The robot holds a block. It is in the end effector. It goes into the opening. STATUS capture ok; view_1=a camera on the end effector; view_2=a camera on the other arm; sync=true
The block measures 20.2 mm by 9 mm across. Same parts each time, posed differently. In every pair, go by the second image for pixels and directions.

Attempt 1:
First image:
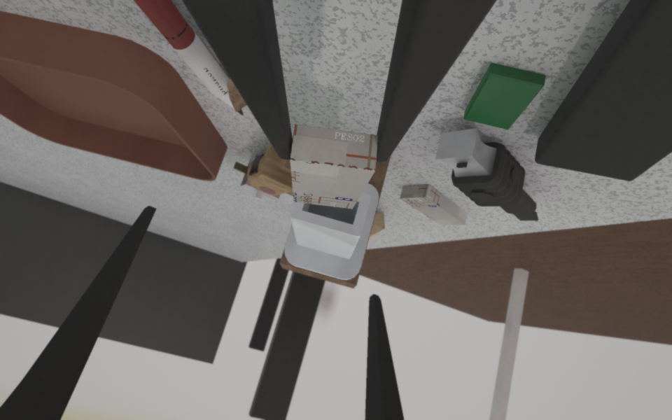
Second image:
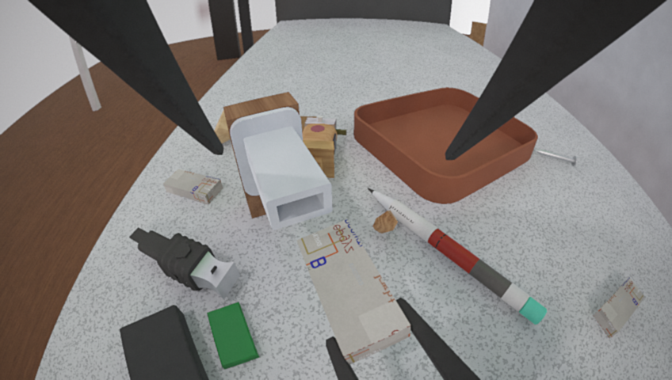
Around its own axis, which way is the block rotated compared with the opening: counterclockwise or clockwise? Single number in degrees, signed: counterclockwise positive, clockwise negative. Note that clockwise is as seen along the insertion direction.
+9.8
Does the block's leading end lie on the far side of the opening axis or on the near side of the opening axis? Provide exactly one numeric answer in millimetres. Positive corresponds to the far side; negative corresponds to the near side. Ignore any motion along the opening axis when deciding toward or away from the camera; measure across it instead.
-1
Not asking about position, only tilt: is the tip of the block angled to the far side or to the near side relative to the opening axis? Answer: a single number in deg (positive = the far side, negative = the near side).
+4.6
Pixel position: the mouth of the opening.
[301, 207]

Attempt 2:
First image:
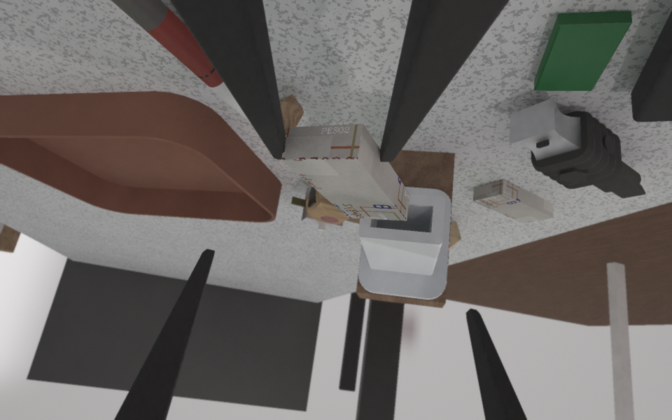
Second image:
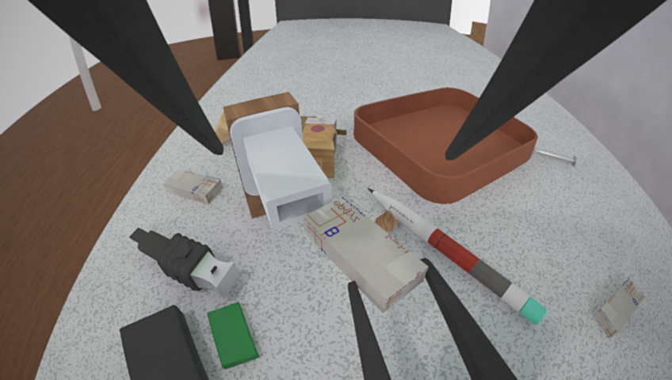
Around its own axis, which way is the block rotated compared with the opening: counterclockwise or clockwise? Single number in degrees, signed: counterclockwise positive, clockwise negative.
-1.9
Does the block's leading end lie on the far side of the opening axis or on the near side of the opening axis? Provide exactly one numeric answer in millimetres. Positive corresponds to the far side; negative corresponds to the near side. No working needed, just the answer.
+3
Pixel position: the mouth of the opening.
[301, 207]

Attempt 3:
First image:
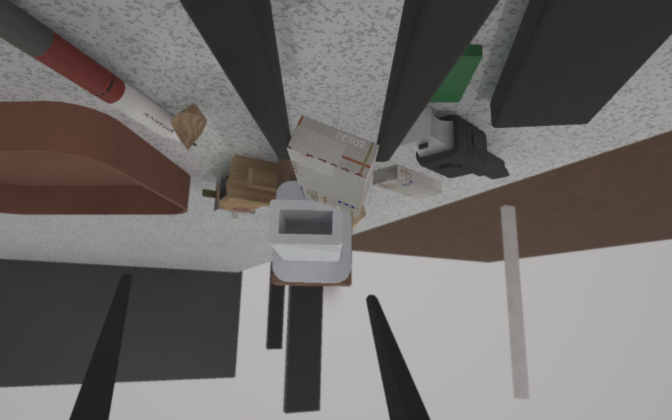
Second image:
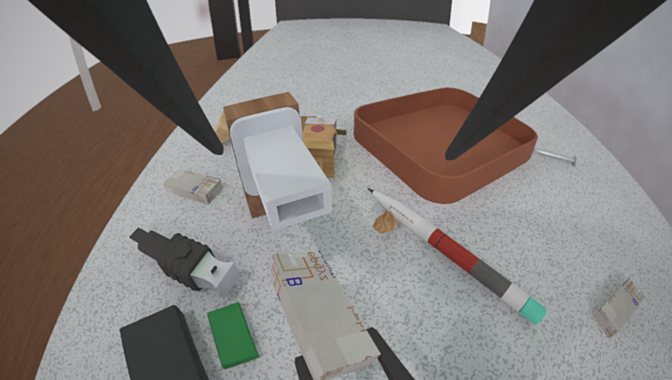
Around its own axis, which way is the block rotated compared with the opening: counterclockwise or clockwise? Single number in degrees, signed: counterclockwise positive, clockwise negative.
-21.3
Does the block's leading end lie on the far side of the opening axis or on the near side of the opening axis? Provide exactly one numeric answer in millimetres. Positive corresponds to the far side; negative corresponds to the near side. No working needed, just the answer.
+3
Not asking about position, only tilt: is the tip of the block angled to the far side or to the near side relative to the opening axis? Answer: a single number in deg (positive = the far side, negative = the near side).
+0.9
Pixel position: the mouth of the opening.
[301, 207]

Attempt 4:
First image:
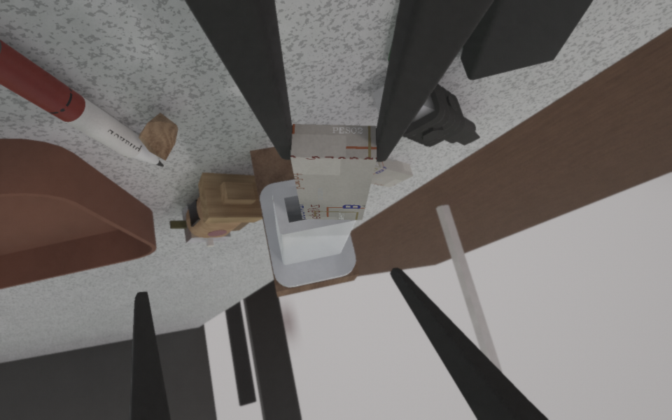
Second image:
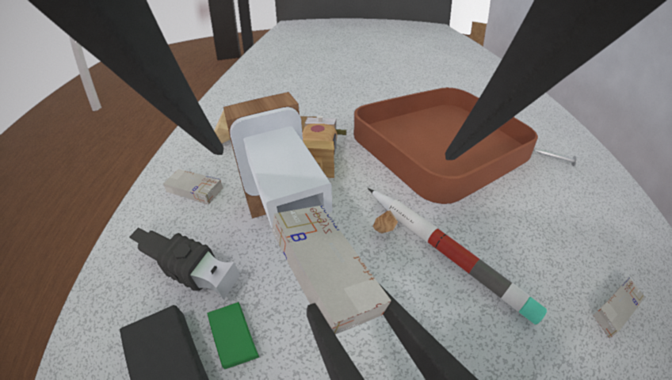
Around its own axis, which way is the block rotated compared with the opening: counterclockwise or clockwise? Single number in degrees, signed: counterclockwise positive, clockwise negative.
-14.1
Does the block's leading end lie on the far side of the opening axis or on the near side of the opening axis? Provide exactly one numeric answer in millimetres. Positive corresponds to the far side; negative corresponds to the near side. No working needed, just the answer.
-6
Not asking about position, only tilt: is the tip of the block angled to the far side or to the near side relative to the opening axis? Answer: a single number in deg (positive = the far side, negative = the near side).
-2.3
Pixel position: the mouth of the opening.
[301, 207]

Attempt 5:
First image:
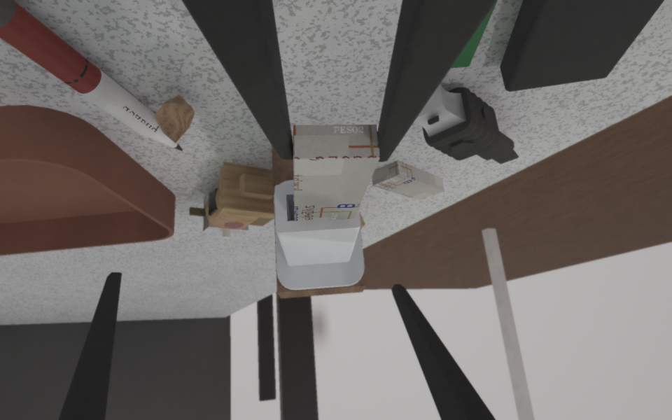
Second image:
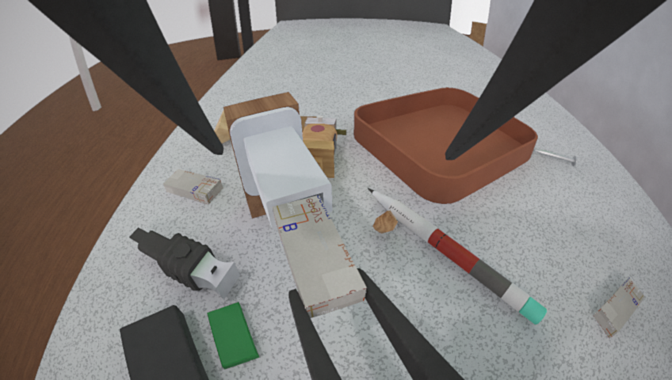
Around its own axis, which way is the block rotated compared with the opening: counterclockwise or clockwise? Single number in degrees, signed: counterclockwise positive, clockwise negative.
-1.1
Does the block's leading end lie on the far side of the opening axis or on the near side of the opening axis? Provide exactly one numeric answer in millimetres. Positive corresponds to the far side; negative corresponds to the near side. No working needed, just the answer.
-2
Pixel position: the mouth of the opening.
[301, 207]

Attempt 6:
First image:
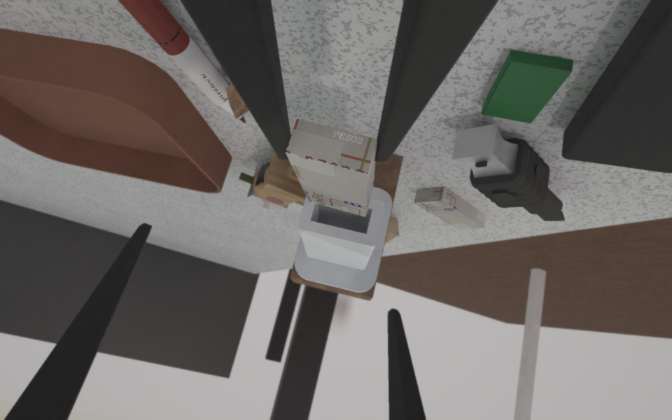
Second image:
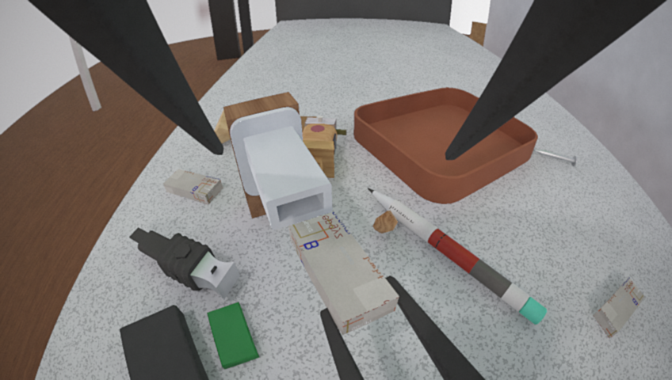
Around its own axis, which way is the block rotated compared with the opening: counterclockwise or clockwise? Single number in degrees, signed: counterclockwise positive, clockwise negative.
-3.0
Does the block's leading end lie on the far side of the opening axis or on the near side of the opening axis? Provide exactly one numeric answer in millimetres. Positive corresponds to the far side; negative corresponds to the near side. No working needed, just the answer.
+4
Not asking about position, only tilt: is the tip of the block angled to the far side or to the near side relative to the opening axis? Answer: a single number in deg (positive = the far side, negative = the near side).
+3.3
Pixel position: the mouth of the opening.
[301, 207]
